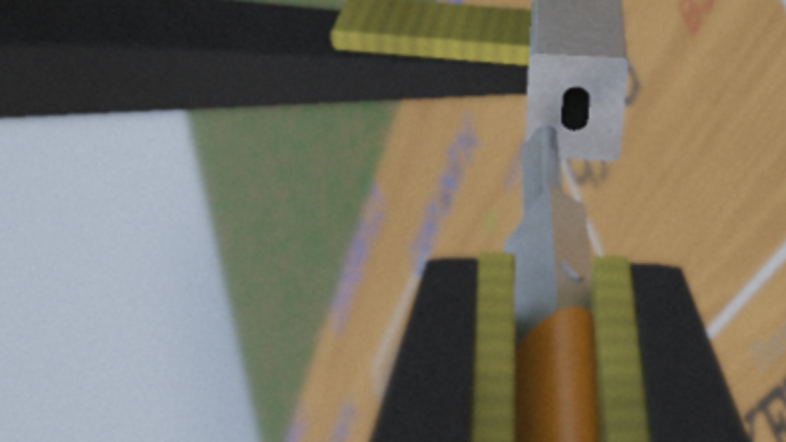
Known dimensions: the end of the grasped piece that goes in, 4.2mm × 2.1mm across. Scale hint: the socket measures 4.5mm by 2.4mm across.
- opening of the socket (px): [575, 108]
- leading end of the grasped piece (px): [539, 143]
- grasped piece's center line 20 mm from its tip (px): [547, 283]
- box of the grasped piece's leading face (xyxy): [520, 123, 558, 162]
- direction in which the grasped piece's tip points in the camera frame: [-0.01, -0.51, 0.86]
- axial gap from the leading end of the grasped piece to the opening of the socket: 2.5 mm
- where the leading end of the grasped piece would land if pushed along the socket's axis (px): [539, 128]
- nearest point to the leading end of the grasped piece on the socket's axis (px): [575, 124]

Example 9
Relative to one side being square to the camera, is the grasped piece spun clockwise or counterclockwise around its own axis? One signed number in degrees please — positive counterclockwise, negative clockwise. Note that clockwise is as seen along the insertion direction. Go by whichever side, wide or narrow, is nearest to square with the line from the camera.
-36

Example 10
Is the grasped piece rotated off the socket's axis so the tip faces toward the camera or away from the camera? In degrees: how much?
3° away

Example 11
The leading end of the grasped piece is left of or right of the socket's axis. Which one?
left

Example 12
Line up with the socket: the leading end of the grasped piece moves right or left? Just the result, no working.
right

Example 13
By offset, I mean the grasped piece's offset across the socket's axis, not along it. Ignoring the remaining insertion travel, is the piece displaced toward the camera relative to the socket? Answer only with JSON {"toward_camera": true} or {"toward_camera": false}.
{"toward_camera": false}

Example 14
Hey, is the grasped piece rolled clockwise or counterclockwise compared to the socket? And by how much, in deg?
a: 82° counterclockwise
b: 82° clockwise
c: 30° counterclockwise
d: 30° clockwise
d

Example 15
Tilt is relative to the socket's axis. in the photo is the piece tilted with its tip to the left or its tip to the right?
left

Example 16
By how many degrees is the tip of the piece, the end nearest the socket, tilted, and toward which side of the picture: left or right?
3° to the left

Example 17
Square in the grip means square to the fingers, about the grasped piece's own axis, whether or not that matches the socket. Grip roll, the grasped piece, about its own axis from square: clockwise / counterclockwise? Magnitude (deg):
30° clockwise
